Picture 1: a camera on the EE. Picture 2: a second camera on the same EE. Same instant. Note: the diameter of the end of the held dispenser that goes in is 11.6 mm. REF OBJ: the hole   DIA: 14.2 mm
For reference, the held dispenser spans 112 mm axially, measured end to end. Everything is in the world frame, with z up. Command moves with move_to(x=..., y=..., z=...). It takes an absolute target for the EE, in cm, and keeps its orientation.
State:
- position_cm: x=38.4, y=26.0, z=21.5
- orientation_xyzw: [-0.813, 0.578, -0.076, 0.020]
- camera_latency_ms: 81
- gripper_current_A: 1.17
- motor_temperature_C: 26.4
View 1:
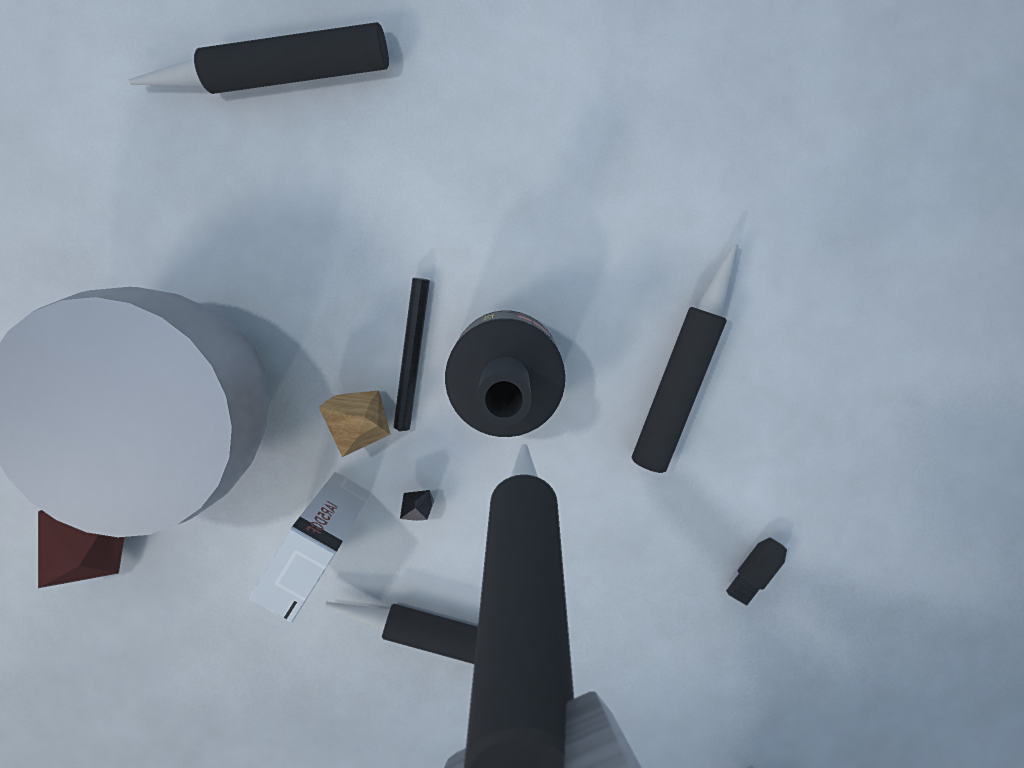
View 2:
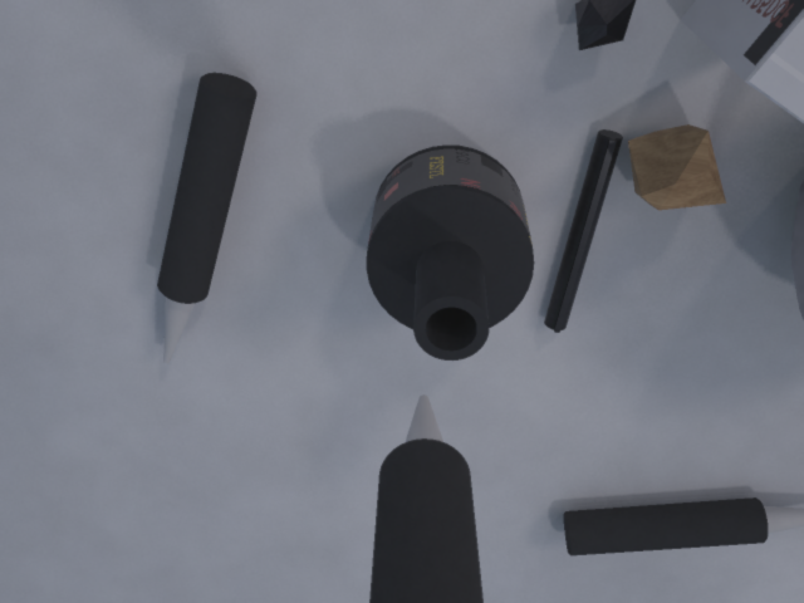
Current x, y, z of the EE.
x=38.4, y=26.0, z=21.5
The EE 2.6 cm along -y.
move_to(x=38.4, y=23.4, z=21.5)
